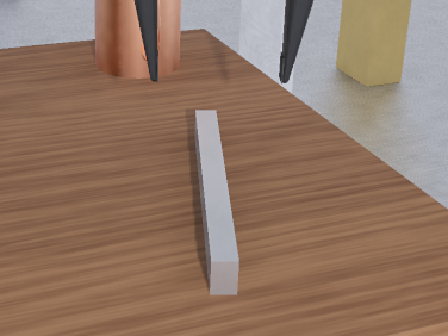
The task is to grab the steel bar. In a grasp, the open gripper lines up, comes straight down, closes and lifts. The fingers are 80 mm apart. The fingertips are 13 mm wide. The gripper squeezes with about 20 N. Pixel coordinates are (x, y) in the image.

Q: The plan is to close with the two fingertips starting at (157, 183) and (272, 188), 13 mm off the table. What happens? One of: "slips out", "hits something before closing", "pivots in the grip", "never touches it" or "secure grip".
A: secure grip
